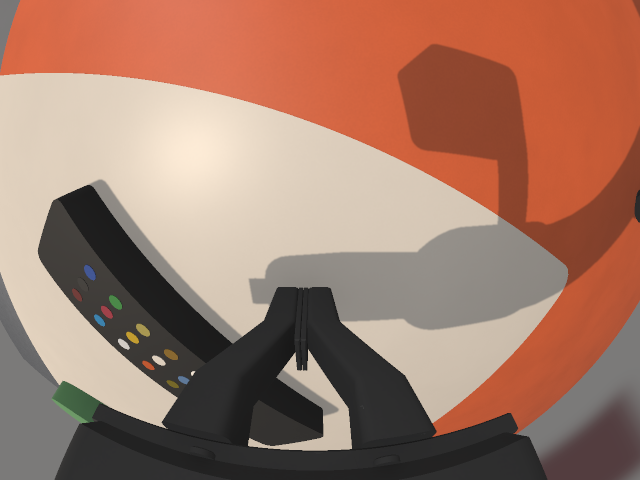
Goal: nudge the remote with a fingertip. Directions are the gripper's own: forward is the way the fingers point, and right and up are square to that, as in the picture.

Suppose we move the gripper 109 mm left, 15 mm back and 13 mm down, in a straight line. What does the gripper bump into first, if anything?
The remote

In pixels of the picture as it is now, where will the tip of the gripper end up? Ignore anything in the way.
[88, 324]

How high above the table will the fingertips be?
20 mm

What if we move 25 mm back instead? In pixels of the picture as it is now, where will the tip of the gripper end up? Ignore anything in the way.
[301, 356]
